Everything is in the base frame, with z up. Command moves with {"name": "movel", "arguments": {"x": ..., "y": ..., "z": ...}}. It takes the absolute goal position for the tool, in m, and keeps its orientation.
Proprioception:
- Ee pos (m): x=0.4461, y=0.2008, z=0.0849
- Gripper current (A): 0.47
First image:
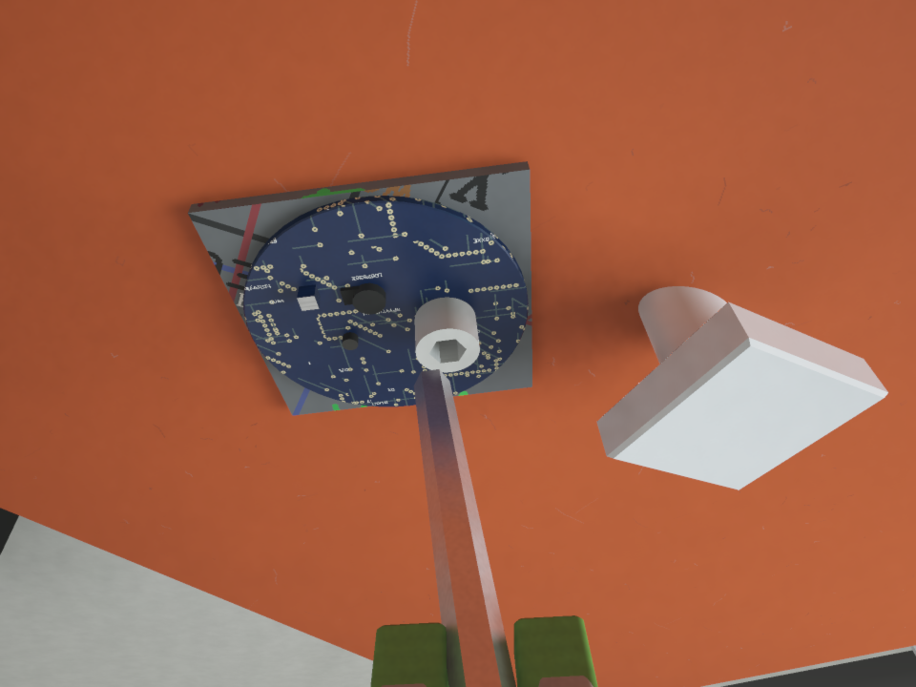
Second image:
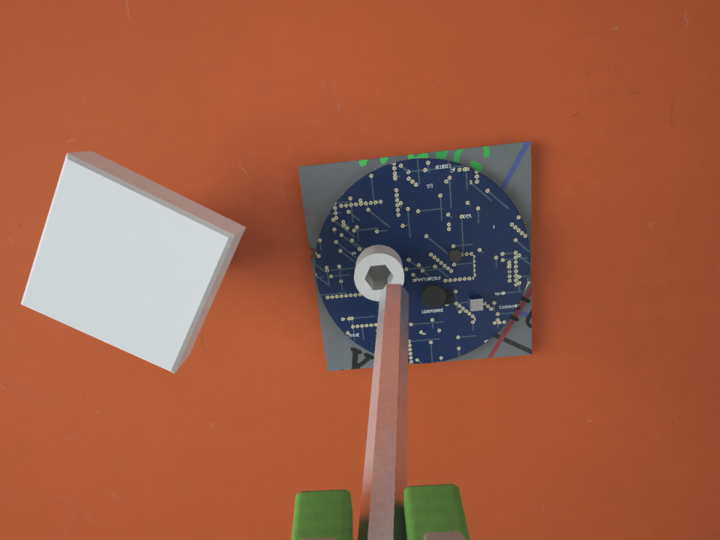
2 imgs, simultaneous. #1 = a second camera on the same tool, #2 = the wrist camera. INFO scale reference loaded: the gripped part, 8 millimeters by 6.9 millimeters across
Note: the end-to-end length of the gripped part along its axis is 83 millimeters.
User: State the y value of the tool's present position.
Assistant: 0.2008
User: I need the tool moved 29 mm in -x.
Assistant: {"name": "movel", "arguments": {"x": 0.4171, "y": 0.2008, "z": 0.0849}}
